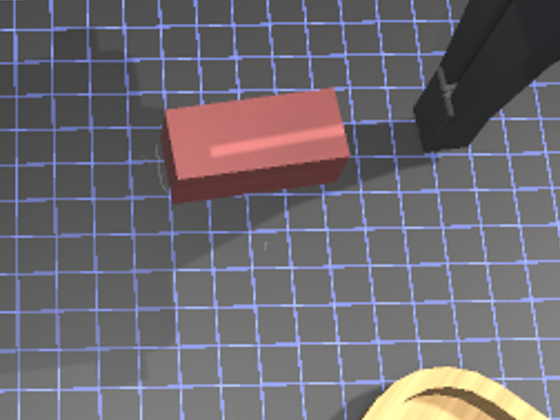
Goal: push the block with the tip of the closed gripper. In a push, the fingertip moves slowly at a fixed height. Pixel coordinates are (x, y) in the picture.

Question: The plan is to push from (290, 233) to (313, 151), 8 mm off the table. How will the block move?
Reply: It slides, and turns counterclockwise by about 30° (seen from above).
